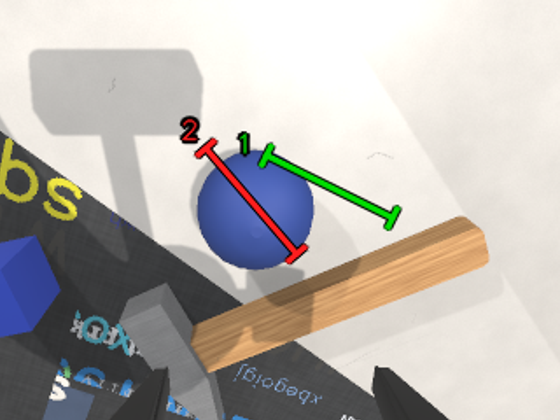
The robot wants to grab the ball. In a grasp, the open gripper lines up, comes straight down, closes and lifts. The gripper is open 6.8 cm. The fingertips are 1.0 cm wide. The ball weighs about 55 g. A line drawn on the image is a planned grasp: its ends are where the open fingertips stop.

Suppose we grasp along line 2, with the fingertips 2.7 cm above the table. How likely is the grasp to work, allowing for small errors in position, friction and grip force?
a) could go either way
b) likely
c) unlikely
b
